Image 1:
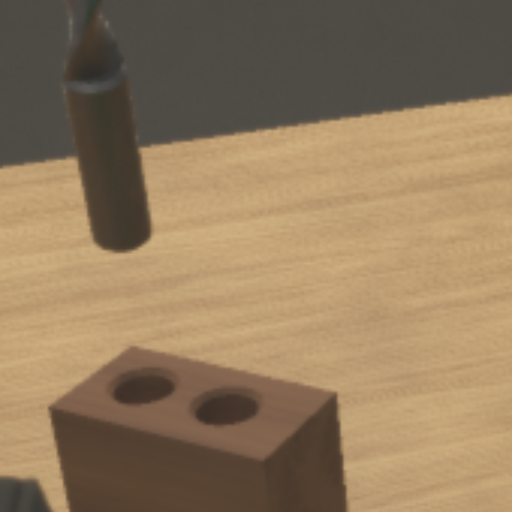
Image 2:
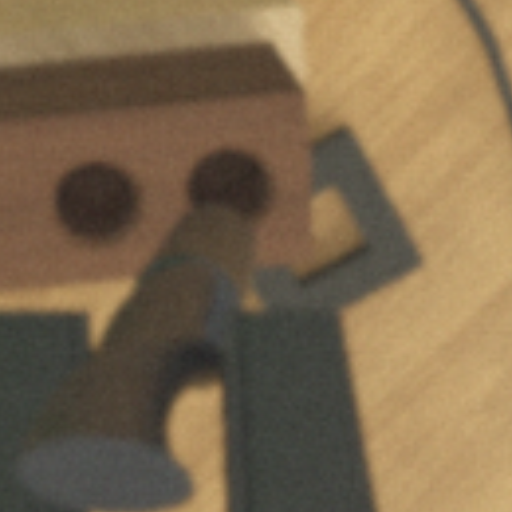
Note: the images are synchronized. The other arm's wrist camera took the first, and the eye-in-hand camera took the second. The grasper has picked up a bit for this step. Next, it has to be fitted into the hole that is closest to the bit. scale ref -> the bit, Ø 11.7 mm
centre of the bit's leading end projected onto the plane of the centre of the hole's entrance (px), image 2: [191, 163]
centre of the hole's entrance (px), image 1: [143, 385]
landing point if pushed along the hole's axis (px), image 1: [149, 402]
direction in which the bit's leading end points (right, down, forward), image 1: [-0.03, 0.73, 0.68]
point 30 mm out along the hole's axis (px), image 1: [122, 257]
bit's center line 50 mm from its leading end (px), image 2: [169, 341]
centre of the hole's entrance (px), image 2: [228, 190]

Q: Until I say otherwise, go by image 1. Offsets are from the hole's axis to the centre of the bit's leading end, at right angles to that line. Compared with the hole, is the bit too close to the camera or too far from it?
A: Too close

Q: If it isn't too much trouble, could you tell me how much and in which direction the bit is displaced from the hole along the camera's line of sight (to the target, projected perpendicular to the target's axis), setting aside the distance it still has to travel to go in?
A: 7.3 mm toward the camera
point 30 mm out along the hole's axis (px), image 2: [250, 258]
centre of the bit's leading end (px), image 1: [123, 237]
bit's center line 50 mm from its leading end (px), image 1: [83, 14]
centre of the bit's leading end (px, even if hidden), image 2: [213, 247]

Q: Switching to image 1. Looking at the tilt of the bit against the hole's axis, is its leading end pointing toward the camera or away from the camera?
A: away

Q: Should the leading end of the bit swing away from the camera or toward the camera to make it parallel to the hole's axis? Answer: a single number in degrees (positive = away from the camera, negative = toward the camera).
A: -14.6

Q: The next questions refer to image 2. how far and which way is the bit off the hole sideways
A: 4.3 mm left

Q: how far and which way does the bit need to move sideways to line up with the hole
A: 4.3 mm right
